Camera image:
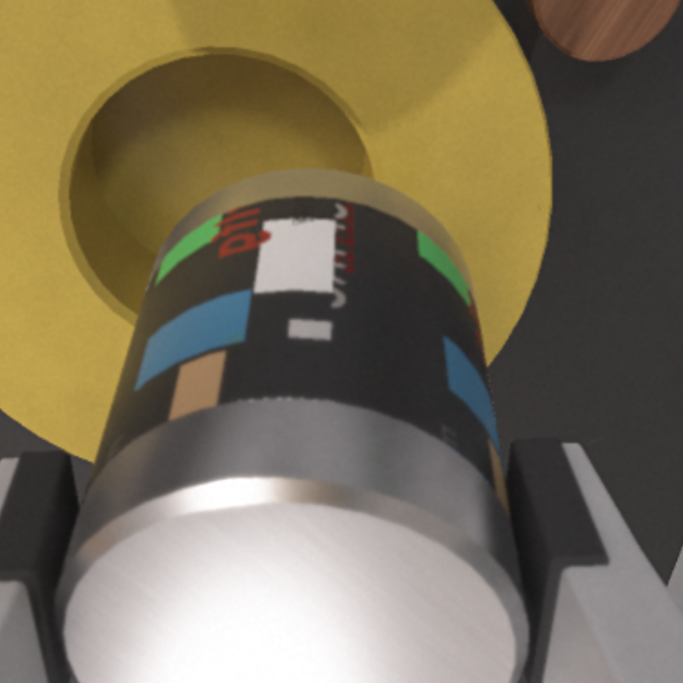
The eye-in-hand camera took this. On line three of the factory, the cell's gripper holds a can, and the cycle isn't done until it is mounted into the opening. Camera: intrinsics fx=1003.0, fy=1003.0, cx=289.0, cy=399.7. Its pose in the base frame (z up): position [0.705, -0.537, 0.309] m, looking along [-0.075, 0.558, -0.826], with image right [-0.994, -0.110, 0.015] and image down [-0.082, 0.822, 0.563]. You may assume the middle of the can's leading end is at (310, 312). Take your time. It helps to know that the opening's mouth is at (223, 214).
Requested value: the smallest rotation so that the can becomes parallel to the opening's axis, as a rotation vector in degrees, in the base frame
[6, -3, 0]

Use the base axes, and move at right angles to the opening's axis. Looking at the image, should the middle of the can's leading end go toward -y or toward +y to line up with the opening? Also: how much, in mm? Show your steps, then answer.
Move to the right ≈ -18.7 mm, along [-1.00, -0.09, 0.00]
Move further from the camera ≈ -7.8 mm, along [-0.09, 1.00, 0.00]
y: -18.7 × -0.09 + -7.8 × 1.0 = -6.1 mm
So: 6.1 mm -y

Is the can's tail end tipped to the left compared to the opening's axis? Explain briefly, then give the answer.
Leading end at (310, 312)
50 mm back along its center line: (299, 485)
If it were straight, that would be at (320, 465)
The difference has a component of 20.7 px to the left
At about 6.17 px/mm, that's 20.7 / 6.17 = 3.4 mm
Its tail end leans asin(3.4 / 50) = 4° that way, so its leading end points to the right
So: yes

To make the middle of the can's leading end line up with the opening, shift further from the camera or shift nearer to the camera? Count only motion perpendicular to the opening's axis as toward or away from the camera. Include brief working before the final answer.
Leading end at (310, 312), opening at (223, 214)
Gap along the axis ≈ 30.1 mm
Pushed straight in, it lands at (306, 247)
Its miss has a component of 32.0 px further from the camera
Scale that way ≈ 4.11 px/mm
Offset = 32.0 / 4.11 = 7.8 mm
So: nearer

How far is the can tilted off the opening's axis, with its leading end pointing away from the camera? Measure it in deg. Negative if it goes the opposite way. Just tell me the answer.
-5

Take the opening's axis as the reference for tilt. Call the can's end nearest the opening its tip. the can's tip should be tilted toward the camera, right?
no

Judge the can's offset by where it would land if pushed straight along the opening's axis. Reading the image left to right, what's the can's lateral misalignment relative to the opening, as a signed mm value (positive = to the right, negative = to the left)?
+18.7 mm

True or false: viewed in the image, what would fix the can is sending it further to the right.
False

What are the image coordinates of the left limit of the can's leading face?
(160, 304)

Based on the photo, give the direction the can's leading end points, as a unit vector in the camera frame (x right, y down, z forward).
[0.05, -0.63, 0.77]

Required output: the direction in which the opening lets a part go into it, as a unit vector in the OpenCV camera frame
[-0.02, -0.56, 0.83]
